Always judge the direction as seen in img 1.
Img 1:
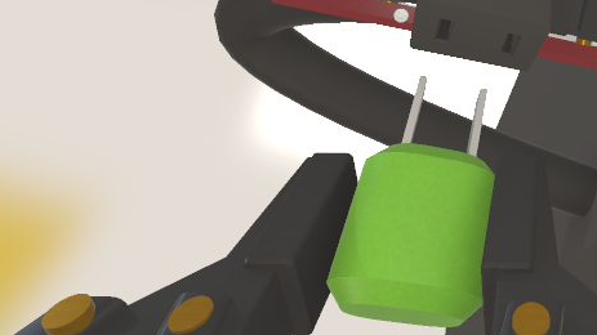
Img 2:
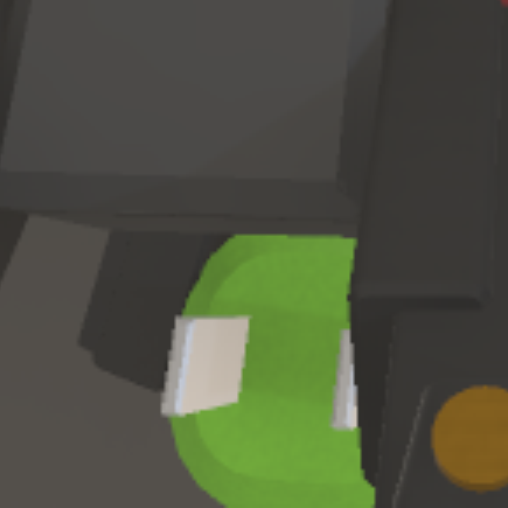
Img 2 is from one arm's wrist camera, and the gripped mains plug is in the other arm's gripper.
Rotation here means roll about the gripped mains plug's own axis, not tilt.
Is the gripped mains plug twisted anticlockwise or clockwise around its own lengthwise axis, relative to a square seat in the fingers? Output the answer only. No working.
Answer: Clockwise
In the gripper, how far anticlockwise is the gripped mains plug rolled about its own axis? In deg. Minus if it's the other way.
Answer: -15
